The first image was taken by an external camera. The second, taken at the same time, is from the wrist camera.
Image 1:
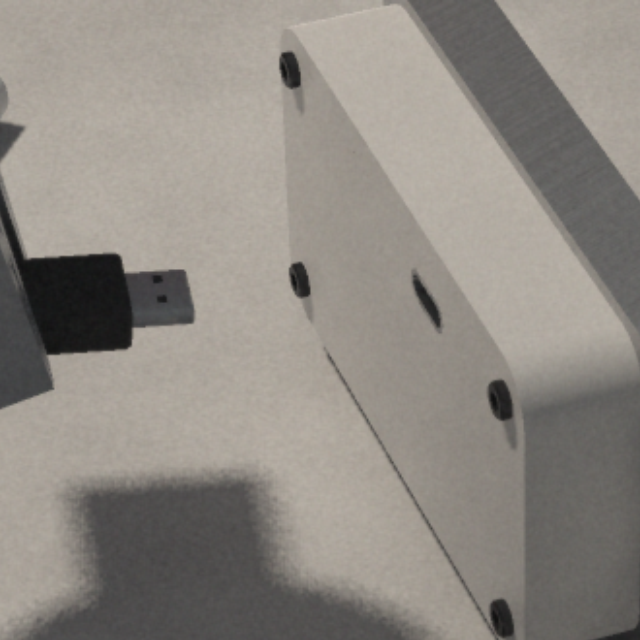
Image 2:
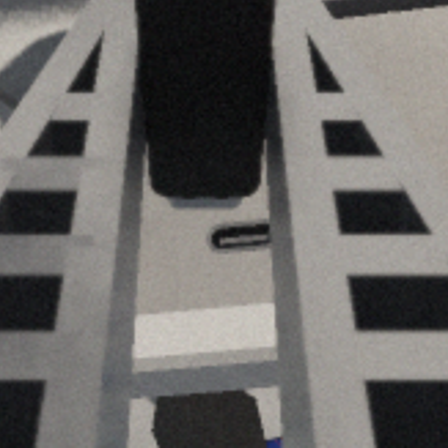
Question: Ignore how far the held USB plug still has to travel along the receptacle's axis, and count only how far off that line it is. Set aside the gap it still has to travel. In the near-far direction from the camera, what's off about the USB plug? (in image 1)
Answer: It's too near the camera.
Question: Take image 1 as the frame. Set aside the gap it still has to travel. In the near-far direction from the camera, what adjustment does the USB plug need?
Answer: Move it farther from the camera.
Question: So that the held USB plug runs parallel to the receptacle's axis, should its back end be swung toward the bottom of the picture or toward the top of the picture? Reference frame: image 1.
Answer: Down
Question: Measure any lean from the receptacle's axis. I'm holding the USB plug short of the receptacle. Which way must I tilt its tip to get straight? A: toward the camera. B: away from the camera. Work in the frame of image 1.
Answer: B
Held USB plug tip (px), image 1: x=189, y=296
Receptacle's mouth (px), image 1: x=426, y=300
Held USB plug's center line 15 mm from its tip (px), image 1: x=52, y=305
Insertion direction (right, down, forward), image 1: [0.93, -0.24, 0.28]
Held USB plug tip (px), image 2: x=205, y=199
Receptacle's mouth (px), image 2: x=243, y=236
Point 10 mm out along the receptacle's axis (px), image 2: x=231, y=201
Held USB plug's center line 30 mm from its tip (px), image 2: x=205, y=62
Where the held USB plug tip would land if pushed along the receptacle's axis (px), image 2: x=242, y=300
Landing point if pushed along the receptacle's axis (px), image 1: x=426, y=241
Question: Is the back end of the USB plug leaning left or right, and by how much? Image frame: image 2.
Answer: Right, 9°
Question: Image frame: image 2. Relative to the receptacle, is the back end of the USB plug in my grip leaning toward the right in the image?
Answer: Yes
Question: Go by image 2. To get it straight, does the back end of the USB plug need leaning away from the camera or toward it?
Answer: Away from the camera
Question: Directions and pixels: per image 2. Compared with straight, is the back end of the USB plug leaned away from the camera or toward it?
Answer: Toward the camera
